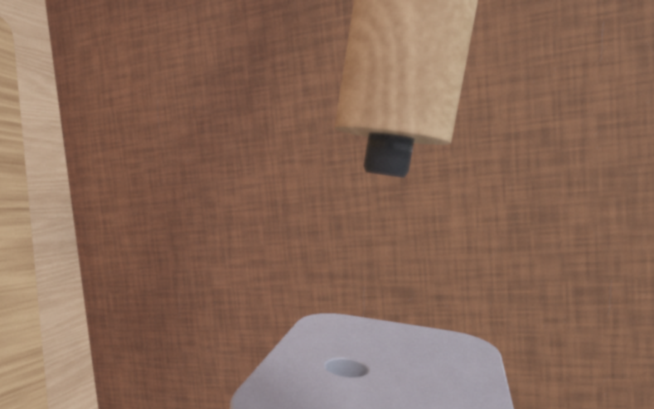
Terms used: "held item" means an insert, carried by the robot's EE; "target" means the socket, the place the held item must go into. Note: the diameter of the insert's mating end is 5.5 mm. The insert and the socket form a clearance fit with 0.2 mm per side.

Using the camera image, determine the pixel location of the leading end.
x=384, y=174
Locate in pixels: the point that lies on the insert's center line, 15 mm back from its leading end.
x=406, y=48
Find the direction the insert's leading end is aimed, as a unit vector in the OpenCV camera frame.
[-0.14, 0.98, 0.15]
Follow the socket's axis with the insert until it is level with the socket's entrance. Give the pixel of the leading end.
x=365, y=375
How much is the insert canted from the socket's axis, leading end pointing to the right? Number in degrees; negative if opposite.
-4
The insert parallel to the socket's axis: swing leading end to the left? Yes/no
No
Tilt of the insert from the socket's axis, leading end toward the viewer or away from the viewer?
Toward
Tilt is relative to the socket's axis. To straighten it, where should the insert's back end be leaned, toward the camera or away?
It should be leaned toward the camera.
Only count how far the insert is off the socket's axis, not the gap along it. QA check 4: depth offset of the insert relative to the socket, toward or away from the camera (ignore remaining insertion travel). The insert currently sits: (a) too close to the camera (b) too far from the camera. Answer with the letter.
a
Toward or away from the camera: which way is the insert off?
Toward the camera
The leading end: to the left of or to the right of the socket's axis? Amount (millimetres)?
Right, 2.6 mm
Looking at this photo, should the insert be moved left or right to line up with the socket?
It should be moved left.
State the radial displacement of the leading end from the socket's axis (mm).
3.3 mm
